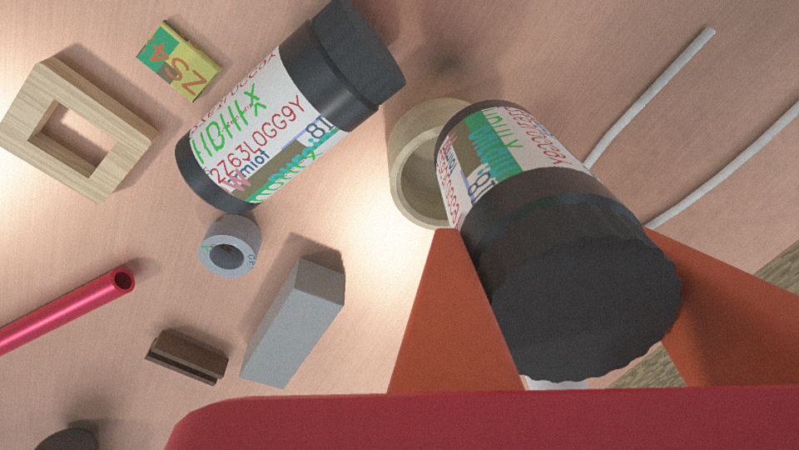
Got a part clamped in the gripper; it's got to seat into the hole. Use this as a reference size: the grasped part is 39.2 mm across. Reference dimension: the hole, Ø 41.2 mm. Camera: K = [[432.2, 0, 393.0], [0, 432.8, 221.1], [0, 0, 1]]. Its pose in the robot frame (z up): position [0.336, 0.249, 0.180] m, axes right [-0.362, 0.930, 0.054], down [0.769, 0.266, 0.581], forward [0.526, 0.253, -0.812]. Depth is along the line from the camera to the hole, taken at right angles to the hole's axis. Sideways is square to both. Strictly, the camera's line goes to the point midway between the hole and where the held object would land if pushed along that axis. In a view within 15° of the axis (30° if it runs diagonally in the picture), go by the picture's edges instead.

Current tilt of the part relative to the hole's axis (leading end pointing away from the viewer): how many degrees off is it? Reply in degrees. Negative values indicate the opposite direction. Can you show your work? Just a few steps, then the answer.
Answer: If it were straight, the part would be seen about 30° from end-on
It's seen about 25° from end-on
Its rear end leans 30 - 25 = 5° toward the viewer, so its leading end points away from the viewer
=> +5
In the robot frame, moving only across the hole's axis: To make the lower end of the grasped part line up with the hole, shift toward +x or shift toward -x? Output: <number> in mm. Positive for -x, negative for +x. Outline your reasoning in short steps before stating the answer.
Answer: Move to the right ≈ -16.8 mm, along [-0.72, 0.70, 0.00]
Move away from the viewer ≈ 13.5 mm, along [0.70, 0.72, 0.00]
x: -16.8 × -0.72 + 13.5 × 0.7 = 21.5 mm
=> -21.5
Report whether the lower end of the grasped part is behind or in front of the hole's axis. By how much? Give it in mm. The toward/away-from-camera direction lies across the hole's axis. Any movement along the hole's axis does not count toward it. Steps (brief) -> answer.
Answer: Leading end at (487, 152), hole at (451, 182)
Gap along the axis ≈ 12.4 mm
Pushed straight in, it lands at (479, 137)
Its miss has a component of 29.5 px toward the viewer
Scale that way ≈ 2.19 px/mm
Offset = 29.5 / 2.19 = 13.5 mm
=> In front, 13.5 mm
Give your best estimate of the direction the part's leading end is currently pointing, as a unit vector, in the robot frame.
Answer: [0.07, 0.06, -1.00]
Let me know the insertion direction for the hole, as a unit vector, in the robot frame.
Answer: [0.00, 0.00, -1.00]
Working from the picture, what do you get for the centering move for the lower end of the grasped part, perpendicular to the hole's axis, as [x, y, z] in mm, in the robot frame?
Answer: [21.4, -2.0, 0.0]
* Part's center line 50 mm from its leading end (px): (527, 223)
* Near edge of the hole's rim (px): (432, 140)
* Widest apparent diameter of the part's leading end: 101 px
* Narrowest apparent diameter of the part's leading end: 88 px
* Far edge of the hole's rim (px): (467, 218)
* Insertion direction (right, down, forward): [-0.05, -0.58, 0.81]
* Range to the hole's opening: 17.9 cm
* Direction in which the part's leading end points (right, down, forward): [-0.02, -0.51, 0.86]
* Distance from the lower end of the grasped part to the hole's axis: 21.5 mm
